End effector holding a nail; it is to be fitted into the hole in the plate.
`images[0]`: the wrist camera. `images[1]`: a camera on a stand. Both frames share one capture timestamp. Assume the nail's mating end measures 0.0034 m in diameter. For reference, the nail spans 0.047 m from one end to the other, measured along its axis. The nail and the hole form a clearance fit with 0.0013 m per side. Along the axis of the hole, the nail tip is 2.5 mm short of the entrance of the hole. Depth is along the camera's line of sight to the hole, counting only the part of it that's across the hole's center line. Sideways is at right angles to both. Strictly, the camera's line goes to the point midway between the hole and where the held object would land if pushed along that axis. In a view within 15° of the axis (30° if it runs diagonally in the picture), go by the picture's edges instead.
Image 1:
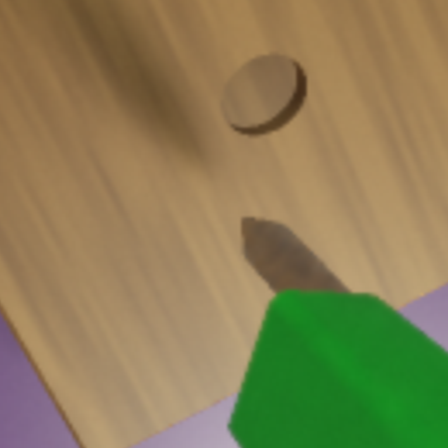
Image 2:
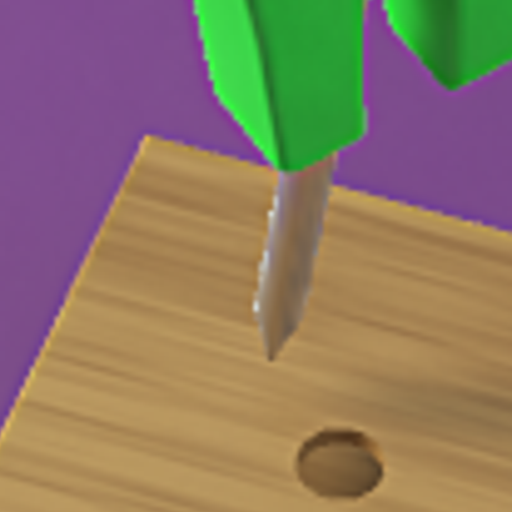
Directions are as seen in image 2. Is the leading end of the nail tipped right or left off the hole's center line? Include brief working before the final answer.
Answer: Leading end at [270, 357]
10 mm back along its center line: [289, 262]
If it were straight, that would be at [269, 261]
The difference has a component of 19.3 px right
At about 15.25 px/mm, that's 19.3 / 15.25 = 1.3 mm
Its rear end leans asin(1.3 / 10) = 7° that way, so its leading end points left
So: left

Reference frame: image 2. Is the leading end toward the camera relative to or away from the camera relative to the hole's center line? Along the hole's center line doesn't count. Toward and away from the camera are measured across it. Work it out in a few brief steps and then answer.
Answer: Image 2: leading end at [270, 357], hole at [340, 464]
Image 1: leading end at [245, 219], hole at [264, 95]
Let g be the gap along the axis, d the offset away from image 2's camera, and s the offset to the right in image 2
s ≈ -4.7 mm
In image 2 it looks 7.0 mm out along the axis: 0.61 g + 0.79 d + 0.01 s = 7.0
In image 1 it looks 7.1 mm across the axis (down is positive): 1.0 d - 0.01 s = 7.1
Solving: g = 2.4 mm, d = 7.1 mm
So: away
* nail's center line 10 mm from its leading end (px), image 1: [292, 271]
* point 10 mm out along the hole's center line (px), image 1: [326, 148]
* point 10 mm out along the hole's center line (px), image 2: [341, 369]
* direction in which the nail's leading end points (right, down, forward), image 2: [-0.09, 0.63, 0.77]
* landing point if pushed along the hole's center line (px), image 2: [270, 380]
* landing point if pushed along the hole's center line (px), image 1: [231, 205]

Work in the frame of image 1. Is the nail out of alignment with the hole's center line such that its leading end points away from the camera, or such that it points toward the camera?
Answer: away

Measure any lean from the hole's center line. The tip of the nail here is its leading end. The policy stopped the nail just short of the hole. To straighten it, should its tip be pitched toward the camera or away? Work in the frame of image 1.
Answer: Its tip should be pitched toward the camera.
